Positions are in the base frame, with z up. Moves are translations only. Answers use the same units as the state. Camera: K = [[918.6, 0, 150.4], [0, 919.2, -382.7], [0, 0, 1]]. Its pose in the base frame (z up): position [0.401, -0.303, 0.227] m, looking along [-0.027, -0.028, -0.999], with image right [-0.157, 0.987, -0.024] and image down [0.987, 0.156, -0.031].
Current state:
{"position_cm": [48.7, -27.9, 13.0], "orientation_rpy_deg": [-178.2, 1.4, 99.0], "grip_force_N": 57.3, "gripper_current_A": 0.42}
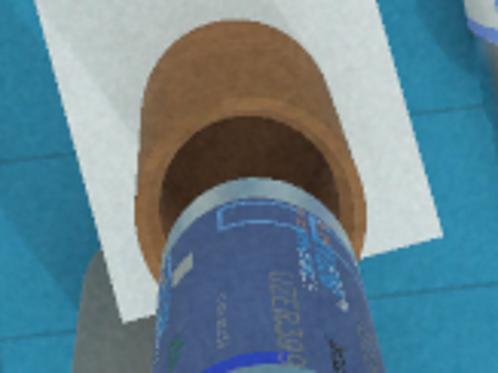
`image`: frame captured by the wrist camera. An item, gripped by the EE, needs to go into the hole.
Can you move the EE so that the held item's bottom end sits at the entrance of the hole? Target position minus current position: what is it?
[0.1, 0.0, -1.5]
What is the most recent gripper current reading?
0.42 A
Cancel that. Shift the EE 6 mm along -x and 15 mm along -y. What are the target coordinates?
[48.1, -29.4, 13.0]
